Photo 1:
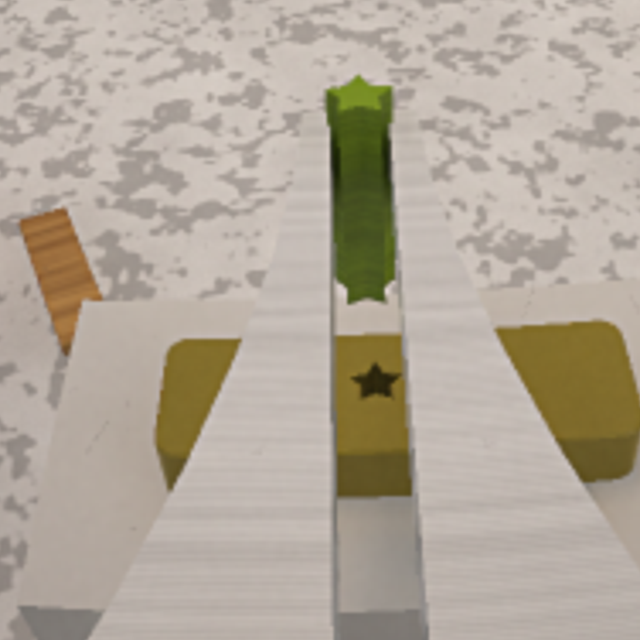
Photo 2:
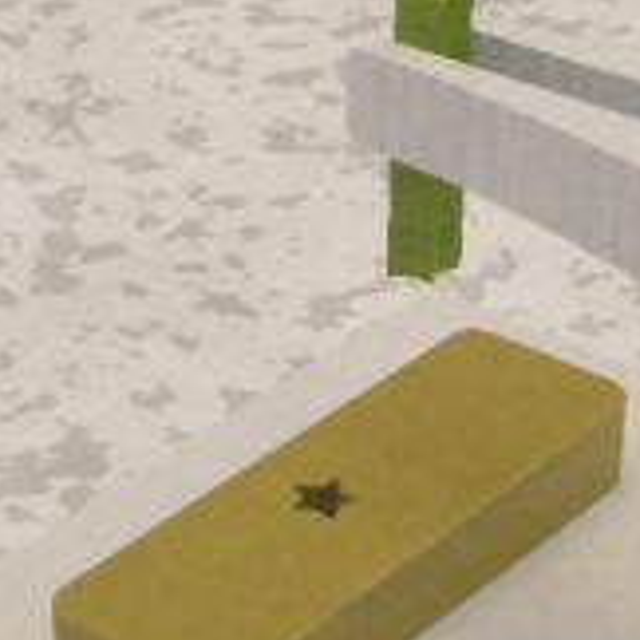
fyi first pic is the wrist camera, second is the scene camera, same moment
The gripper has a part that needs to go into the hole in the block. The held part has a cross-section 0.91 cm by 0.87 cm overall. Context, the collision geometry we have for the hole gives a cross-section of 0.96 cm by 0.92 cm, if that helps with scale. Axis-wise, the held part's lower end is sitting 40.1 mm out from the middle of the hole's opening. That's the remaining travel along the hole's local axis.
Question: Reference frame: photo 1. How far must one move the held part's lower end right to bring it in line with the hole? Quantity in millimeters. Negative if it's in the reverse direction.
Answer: 1.0
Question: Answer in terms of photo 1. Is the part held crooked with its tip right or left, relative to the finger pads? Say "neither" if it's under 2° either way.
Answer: neither
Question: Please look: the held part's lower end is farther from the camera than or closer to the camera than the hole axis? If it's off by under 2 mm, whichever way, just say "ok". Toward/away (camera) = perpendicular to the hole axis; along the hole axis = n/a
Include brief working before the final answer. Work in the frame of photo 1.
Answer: Photo 1: tip at (366,286), hole at (375,381)
Photo 2: tip at (420,266), hole at (323,496)
Let g be the gap along the axis, d the offset away from photo 1's camera, and s the offset to the right in photo 1
s ≈ -1.0 mm
In photo 1 it looks 14.6 mm out along the axis: 0.65 g + 0.76 d = 14.6
In photo 2 it looks 11.1 mm across the axis (right is positive): -0.78 d + 0.63 s = 11.1
Solving: g = 40.0 mm, d = -15.0 mm
So: closer
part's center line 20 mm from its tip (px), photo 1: (362,185)
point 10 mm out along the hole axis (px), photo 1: (374,346)
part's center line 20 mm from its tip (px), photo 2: (425,113)
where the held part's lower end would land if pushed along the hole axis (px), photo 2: (409,542)
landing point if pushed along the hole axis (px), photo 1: (373,444)
